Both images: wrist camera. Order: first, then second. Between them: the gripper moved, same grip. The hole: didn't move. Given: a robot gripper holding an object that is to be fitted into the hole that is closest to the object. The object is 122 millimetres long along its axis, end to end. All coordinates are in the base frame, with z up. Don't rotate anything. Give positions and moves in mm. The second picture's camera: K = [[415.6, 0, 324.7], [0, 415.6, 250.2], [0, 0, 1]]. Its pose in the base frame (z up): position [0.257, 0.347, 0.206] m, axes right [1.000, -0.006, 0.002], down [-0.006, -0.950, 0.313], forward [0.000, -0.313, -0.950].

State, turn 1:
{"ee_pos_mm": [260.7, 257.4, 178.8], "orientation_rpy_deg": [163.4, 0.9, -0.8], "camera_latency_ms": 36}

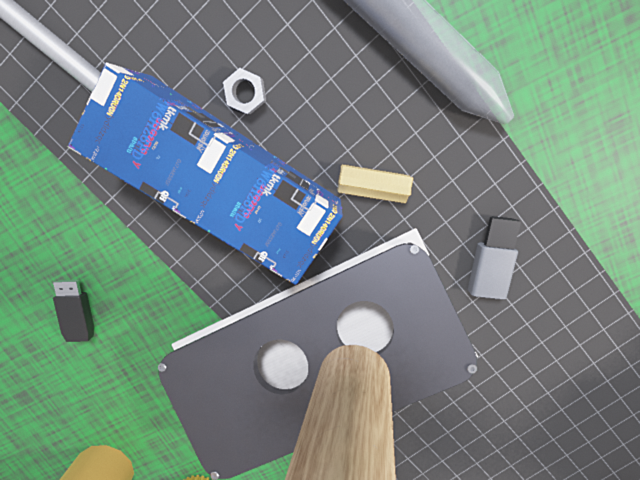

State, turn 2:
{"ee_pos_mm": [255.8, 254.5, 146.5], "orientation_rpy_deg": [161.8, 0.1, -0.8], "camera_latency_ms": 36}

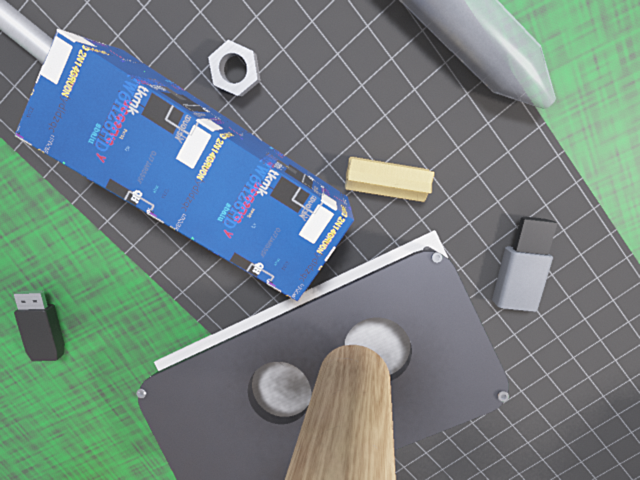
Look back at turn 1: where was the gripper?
[260.7, 257.4, 178.8]
